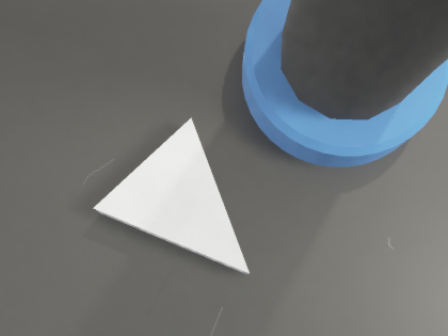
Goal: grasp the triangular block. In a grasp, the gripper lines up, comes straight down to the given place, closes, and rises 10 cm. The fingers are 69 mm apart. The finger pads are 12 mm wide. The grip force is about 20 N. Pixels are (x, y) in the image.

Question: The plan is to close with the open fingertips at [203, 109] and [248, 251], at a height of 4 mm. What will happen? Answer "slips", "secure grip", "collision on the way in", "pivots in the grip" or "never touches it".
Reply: collision on the way in
